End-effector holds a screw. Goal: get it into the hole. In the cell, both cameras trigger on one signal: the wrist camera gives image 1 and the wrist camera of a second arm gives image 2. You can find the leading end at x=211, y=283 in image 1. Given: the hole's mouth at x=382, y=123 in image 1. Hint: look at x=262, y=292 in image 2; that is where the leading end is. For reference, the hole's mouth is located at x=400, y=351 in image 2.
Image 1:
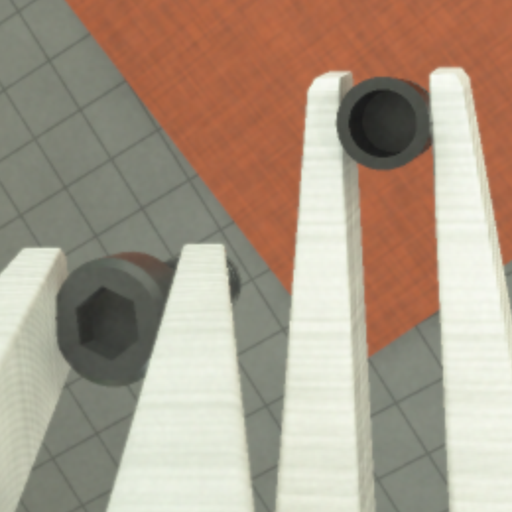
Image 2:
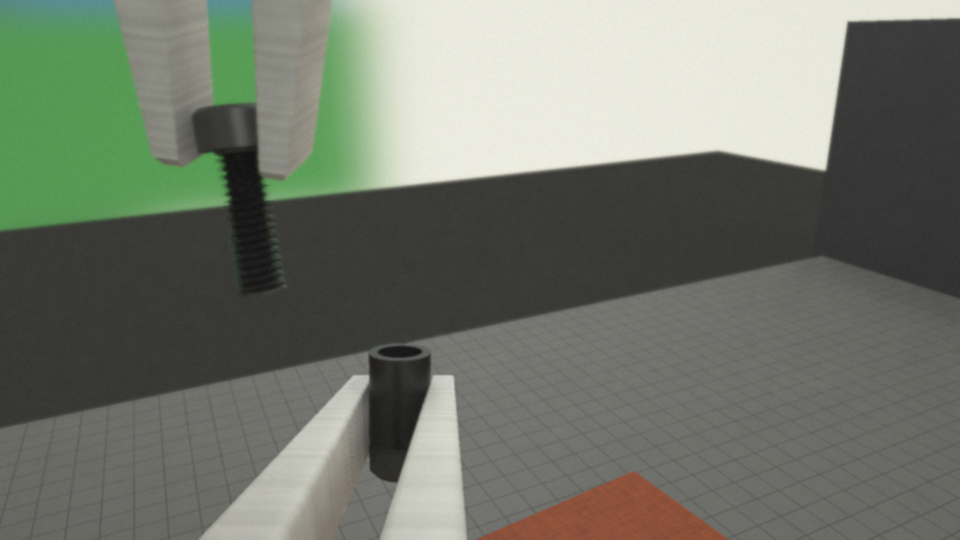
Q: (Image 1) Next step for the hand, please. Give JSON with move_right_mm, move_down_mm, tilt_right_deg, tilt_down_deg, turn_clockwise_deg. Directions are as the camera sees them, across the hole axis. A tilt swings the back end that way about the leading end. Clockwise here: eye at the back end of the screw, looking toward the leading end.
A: {"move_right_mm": 18.7, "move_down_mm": -18.4, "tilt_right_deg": 7, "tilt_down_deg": 0, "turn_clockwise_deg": 0}
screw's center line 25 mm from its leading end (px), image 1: x=124, y=316
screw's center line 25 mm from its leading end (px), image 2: x=237, y=135
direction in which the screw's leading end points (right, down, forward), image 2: [0.11, 0.98, 0.15]
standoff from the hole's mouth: 0.0142 m
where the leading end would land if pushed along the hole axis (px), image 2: x=264, y=377
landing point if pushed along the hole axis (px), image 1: x=235, y=268
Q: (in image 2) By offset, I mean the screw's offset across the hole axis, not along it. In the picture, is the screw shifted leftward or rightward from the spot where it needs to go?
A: It's shifted leftward.
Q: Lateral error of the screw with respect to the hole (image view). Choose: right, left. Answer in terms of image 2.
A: Left
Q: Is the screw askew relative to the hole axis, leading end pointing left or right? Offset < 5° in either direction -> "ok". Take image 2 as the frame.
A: right
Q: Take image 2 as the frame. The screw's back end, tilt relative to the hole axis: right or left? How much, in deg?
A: left, 7°
